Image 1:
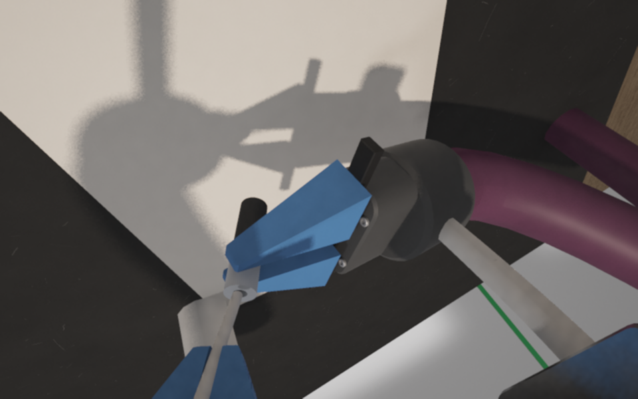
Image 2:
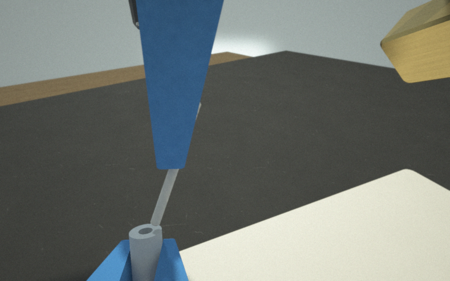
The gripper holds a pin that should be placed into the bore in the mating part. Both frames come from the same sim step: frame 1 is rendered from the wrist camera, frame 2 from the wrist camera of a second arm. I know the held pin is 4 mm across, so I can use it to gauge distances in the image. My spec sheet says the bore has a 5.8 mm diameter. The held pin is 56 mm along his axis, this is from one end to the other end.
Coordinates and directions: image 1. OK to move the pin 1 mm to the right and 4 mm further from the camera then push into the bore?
Not yet. Tilt the pin's back end 6.4° to the right and 20.6° further from the camera, pivoting on its tip. Then make that move, and guide it straight in.
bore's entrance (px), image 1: (240, 293)
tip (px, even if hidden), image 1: (237, 293)
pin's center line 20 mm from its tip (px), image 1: (224, 332)
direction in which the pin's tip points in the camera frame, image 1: [0.00, -0.41, 0.91]
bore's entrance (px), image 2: (145, 230)
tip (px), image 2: (154, 224)
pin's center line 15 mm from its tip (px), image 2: (166, 191)
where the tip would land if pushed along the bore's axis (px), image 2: (154, 229)
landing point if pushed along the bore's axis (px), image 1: (238, 288)

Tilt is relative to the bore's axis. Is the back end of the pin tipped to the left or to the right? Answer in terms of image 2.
right

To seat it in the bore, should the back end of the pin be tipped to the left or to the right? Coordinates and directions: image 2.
left
